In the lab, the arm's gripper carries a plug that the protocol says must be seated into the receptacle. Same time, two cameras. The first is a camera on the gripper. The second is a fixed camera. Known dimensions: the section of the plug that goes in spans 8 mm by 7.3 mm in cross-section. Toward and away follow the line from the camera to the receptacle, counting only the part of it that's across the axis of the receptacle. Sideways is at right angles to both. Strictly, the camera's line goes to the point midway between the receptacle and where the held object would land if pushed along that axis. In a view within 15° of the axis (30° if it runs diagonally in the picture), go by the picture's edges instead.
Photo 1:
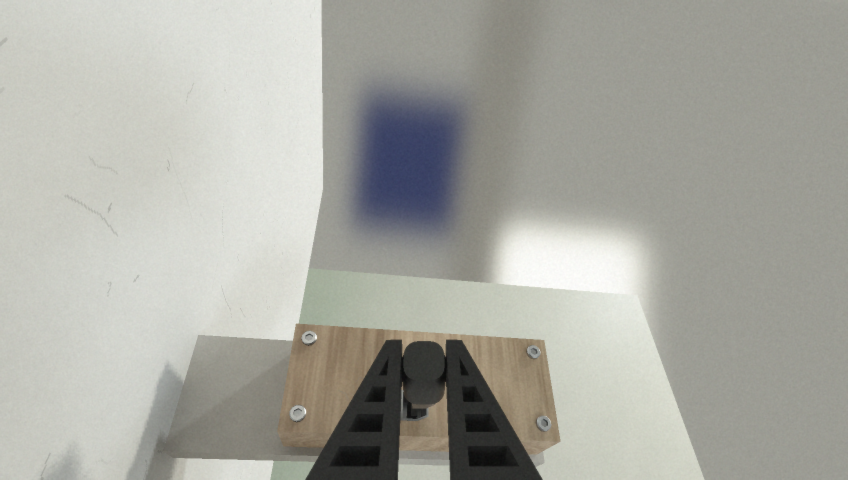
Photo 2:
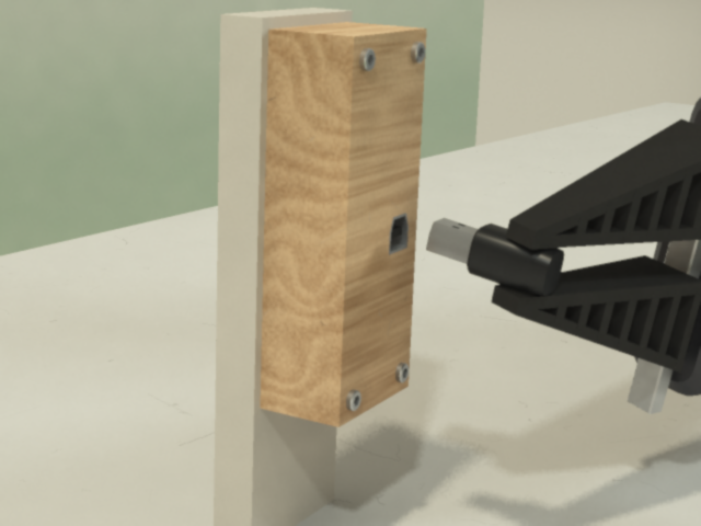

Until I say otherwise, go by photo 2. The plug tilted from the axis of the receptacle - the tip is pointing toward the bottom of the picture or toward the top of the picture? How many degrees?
9 degrees up
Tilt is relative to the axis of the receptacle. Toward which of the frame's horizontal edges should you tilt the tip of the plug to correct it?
Toward the bottom edge
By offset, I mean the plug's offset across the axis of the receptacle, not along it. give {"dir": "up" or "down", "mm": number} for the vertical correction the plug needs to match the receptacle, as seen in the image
{"dir": "down", "mm": 1}
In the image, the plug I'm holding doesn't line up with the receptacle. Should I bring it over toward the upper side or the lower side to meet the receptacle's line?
lower
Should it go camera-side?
No.
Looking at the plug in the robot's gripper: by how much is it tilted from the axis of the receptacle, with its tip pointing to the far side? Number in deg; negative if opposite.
-3
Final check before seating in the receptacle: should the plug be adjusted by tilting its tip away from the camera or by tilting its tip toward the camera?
It should be adjusted by tilting its tip 3° away from the camera.
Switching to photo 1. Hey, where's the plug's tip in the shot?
x=423, y=395
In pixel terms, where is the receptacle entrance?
x=414, y=405
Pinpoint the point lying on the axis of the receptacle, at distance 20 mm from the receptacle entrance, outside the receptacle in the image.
x=424, y=387
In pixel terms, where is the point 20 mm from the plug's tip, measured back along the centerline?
x=423, y=375
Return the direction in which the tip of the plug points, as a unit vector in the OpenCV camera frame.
[0.00, 0.57, 0.82]
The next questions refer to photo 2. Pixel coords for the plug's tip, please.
x=435, y=233
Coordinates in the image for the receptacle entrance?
x=398, y=233
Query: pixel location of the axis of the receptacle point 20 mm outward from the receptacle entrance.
x=471, y=244
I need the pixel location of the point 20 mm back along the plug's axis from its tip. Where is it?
x=508, y=257
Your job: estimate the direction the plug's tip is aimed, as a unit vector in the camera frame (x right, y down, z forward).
[-0.85, -0.31, 0.42]
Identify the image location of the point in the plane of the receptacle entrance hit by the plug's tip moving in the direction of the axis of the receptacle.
x=398, y=227
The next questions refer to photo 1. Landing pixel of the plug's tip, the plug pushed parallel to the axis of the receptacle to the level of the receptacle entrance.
x=419, y=404
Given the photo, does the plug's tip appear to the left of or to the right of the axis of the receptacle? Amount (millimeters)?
1 mm right
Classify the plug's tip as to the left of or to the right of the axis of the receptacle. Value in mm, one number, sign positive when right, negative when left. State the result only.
1
